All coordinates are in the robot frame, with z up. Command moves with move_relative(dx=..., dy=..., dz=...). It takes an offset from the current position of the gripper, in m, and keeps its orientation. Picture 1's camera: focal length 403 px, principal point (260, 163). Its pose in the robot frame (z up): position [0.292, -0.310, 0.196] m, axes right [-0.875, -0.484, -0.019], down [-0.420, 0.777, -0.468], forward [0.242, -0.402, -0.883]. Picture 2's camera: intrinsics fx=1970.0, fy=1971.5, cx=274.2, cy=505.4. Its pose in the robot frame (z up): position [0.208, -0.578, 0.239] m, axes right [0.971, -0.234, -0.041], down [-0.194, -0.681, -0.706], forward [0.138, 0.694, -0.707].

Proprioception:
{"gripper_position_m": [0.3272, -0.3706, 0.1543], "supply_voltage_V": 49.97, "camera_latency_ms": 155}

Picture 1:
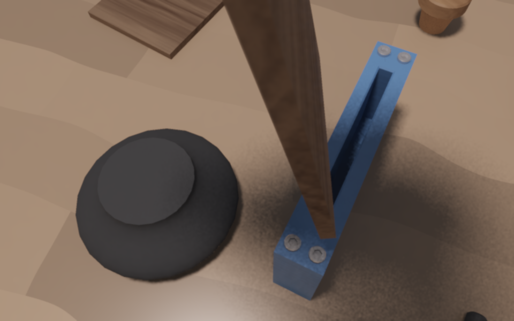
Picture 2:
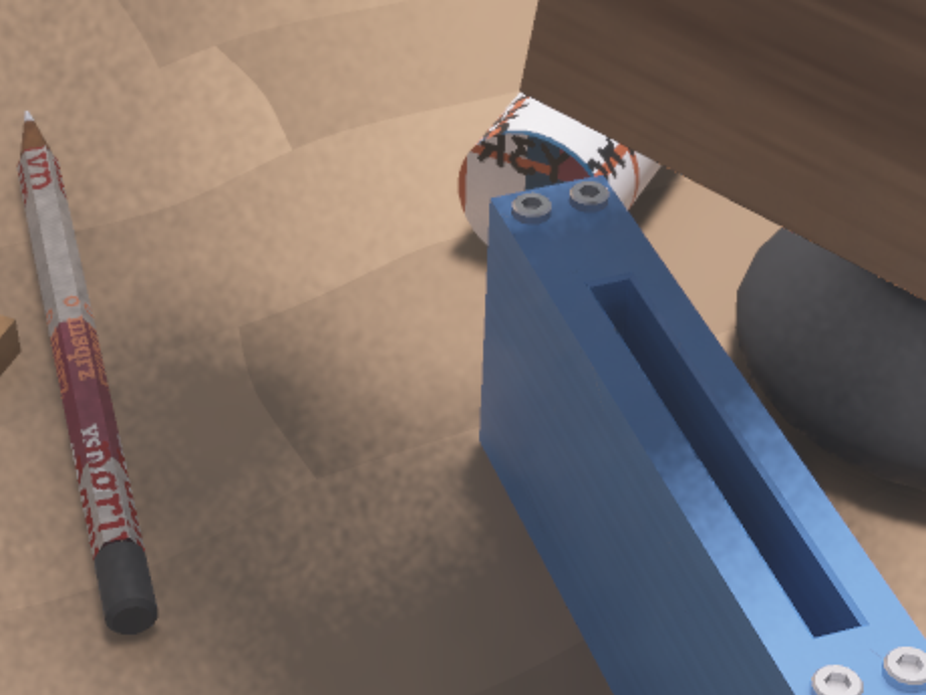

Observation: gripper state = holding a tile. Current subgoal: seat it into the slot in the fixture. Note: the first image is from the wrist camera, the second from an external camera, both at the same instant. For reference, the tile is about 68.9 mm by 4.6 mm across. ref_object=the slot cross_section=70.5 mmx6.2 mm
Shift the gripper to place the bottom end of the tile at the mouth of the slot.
move_relative(dx=-0.0083, dy=-0.0239, dz=-0.0221)

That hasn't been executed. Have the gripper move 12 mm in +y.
move_relative(dx=0.0000, dy=0.0120, dz=0.0000)
